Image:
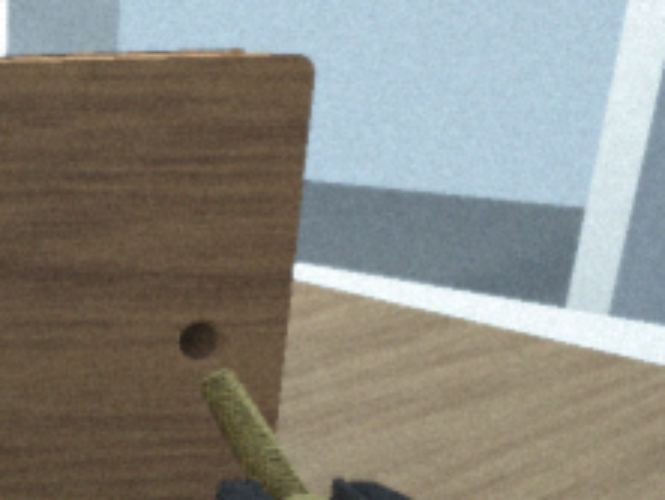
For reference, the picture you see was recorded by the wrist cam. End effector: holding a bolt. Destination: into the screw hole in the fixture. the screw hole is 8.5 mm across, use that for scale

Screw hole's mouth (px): [200, 343]
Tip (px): [219, 385]
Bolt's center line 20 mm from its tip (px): [252, 443]
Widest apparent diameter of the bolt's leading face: 40 px
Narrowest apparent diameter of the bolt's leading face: 31 px
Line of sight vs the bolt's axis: 36.2 degrees
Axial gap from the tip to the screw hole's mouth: 17.2 mm
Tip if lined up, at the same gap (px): [225, 370]
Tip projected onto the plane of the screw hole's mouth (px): [194, 357]
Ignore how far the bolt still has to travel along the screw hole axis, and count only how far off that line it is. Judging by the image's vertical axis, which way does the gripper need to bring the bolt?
Up
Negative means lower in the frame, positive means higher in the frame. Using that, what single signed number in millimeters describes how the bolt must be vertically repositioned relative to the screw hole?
+3.3 mm
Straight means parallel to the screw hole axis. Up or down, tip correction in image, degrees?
Down 10.5°
